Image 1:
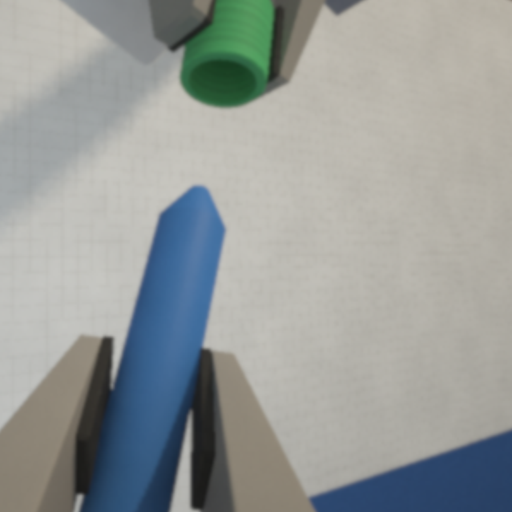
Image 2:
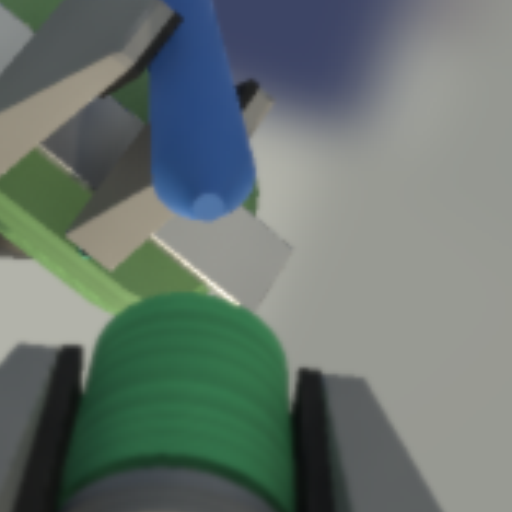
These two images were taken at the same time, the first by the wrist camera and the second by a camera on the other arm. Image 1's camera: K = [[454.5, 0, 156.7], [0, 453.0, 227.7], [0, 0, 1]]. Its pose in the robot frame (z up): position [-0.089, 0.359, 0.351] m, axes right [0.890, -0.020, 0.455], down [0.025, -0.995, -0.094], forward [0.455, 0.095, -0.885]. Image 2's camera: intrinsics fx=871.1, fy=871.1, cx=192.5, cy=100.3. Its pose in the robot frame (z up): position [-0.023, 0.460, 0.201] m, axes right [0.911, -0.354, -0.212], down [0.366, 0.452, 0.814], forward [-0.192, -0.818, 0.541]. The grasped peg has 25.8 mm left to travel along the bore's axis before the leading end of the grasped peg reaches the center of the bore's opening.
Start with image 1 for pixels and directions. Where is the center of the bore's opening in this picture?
[222, 83]
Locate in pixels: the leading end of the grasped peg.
[199, 189]
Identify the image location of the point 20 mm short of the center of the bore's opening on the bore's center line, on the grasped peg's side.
[211, 161]
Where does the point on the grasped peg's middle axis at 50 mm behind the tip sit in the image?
[140, 443]
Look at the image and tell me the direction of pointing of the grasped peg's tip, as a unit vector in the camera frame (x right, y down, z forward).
[0.24, -0.88, 0.42]
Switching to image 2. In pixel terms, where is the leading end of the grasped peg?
[208, 207]
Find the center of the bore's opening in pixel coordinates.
[189, 369]
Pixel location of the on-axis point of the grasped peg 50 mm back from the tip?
[187, 62]
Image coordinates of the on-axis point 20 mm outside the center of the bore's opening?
[200, 253]
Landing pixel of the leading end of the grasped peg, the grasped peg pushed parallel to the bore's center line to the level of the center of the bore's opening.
[196, 346]
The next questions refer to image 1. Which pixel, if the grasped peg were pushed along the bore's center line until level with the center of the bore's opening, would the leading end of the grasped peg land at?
[214, 89]
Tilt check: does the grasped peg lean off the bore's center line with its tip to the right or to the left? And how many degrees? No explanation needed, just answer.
Right, 4.3°
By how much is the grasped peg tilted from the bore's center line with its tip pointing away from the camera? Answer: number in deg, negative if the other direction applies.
5.4
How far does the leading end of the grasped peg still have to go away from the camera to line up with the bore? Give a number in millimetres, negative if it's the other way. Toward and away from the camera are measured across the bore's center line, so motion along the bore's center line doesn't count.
-2.7
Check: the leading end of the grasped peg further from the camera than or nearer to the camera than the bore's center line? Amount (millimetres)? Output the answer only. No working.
Further, 2.7 mm
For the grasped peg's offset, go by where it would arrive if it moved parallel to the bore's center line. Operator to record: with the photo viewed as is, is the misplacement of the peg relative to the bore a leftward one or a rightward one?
Leftward
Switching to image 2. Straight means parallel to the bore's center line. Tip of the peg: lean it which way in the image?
Left
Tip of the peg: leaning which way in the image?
Right
